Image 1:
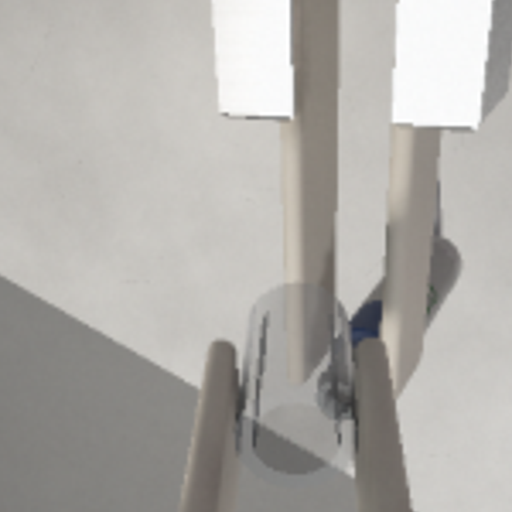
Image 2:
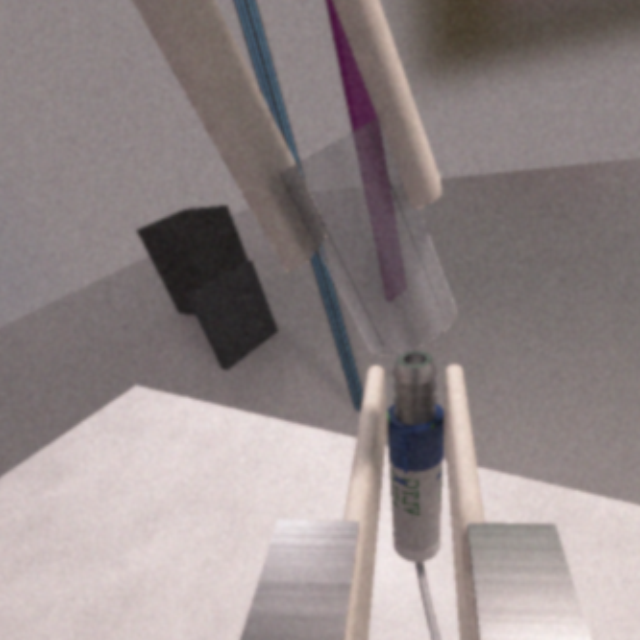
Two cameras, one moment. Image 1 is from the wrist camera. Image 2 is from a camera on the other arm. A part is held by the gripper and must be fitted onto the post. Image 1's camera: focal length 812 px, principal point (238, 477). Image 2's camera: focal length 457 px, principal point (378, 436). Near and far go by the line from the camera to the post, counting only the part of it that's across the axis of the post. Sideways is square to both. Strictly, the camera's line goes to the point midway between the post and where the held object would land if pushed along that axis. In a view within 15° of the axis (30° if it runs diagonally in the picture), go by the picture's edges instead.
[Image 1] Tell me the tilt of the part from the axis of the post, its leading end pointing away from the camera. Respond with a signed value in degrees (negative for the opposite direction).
11
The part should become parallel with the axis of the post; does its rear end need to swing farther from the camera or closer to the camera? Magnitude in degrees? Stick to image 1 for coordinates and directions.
Farther, 11°
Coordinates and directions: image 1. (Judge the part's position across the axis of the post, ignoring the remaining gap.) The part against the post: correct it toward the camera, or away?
away
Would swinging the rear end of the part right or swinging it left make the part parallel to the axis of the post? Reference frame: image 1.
Left
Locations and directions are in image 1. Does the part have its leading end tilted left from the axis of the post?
Yes
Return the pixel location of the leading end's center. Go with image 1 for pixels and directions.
(297, 329)
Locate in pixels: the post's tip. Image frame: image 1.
(336, 401)
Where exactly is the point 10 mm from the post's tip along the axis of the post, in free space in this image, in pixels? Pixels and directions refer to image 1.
(320, 425)
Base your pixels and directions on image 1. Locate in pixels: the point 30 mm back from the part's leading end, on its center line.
(296, 425)
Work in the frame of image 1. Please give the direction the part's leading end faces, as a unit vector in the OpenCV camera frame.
[0.06, -0.63, 0.77]
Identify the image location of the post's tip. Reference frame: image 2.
(414, 359)
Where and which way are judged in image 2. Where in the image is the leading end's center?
(412, 330)
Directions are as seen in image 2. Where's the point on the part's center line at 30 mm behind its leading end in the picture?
(341, 170)
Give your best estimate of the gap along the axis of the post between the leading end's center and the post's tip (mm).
21.6 mm
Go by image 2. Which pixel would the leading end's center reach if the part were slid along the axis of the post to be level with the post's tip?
(413, 419)
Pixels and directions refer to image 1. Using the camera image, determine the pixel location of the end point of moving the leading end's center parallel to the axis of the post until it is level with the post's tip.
(338, 281)
